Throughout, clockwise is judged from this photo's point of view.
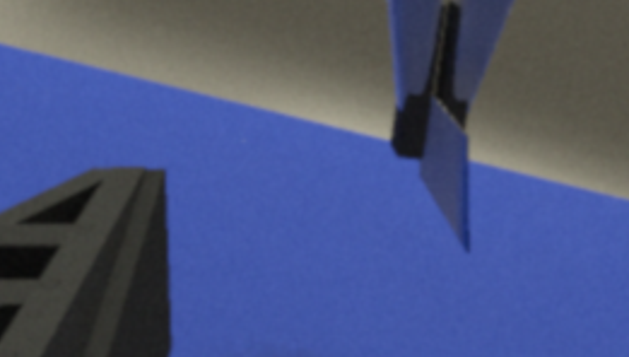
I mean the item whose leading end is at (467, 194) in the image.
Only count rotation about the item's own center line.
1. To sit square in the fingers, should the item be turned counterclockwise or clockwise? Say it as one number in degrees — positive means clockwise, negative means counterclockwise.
9
